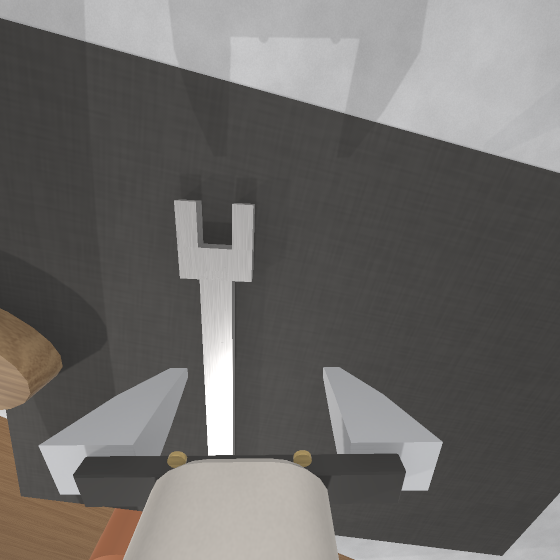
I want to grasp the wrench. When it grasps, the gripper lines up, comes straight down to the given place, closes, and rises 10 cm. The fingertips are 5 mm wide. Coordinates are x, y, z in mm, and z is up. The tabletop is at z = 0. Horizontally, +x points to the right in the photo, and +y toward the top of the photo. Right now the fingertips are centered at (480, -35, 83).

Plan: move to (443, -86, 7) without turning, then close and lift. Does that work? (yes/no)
yes

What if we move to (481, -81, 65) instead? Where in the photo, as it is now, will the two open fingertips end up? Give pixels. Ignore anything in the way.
(208, 414) and (314, 413)

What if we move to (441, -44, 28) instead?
(158, 328) and (251, 328)
